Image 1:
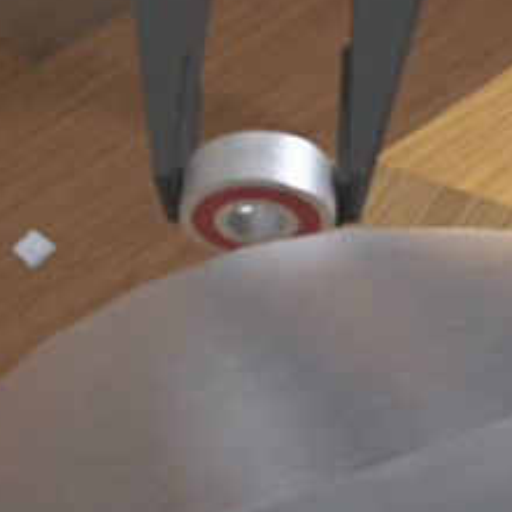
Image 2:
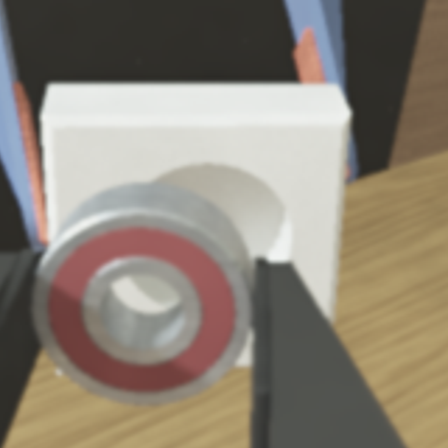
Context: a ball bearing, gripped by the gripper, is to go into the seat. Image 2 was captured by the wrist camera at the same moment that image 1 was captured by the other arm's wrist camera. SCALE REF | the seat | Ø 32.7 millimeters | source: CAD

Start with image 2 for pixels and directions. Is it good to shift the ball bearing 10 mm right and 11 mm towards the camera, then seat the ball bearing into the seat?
No. That move goes the wrong way. Swing the ball bearing's back end 6° right and 5° away from the camera, pivoting on its leading end. Move the ball bearing 10 mm right and 11 mm away from the camera. Then guide it straight in.
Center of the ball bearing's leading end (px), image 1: (255, 223)
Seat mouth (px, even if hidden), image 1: (213, 377)
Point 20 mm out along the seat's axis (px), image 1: (212, 294)
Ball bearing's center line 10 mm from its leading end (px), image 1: (259, 182)
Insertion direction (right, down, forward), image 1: [-0.01, 0.90, -0.43]
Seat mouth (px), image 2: (205, 241)
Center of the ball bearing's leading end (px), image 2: (149, 277)
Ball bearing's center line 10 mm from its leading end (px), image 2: (142, 309)
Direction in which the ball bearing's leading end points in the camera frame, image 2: [-0.01, -0.34, 0.94]
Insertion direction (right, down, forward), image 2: [-0.12, -0.41, 0.90]
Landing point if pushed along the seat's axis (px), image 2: (149, 190)
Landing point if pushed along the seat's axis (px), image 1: (260, 350)

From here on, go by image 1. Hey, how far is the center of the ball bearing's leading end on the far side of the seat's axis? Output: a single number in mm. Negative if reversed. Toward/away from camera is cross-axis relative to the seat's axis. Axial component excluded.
-12

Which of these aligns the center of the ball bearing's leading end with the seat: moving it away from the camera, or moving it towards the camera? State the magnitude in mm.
12 mm away

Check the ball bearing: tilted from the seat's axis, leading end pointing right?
No

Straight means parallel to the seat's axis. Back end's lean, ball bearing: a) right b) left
a
